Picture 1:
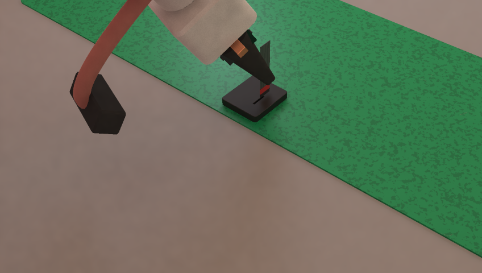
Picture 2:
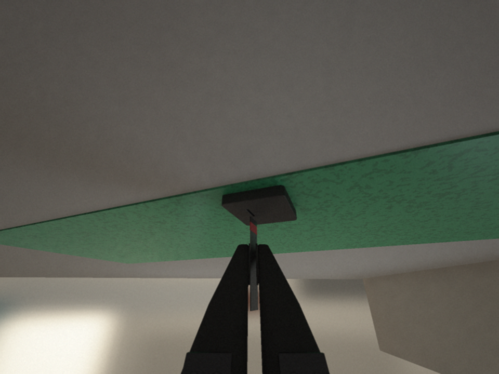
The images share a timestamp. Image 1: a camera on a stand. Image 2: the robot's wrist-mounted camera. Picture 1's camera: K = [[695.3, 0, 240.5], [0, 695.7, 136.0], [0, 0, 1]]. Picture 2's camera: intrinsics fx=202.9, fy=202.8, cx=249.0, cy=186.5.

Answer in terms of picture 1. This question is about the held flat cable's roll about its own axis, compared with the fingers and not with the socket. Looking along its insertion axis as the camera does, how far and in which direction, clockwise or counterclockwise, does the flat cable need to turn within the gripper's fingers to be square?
It needs to turn 21° clockwise in the fingers.
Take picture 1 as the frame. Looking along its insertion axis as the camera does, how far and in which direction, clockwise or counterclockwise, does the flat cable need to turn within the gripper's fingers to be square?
It needs to turn 21° clockwise in the fingers.
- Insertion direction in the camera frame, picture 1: [0.02, 0.73, 0.68]
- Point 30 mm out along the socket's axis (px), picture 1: (258, 74)
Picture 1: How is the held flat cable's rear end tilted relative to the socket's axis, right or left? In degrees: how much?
0°
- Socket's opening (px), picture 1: (258, 99)
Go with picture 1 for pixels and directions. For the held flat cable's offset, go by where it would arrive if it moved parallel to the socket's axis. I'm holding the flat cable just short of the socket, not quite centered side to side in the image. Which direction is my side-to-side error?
Rightward.
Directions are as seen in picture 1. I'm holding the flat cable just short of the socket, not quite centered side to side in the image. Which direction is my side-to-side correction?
Leftward.
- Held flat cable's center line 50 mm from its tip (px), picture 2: (254, 295)
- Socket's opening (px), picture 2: (250, 213)
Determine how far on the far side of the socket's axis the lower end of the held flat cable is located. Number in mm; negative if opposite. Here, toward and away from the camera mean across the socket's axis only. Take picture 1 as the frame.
6
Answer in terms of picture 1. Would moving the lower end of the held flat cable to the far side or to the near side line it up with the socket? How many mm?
Near side, 6 mm
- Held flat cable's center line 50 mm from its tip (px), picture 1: (265, 50)
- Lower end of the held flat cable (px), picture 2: (253, 219)
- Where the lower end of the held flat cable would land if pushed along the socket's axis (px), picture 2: (253, 216)
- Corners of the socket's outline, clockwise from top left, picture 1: (252, 103), (262, 95), (264, 96), (254, 104)
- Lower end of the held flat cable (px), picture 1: (264, 94)
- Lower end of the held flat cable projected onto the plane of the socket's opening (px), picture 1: (264, 96)
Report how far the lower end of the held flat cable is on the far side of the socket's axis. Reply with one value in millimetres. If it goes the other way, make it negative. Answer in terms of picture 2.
8
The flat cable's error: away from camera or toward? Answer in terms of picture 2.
Away from the camera.
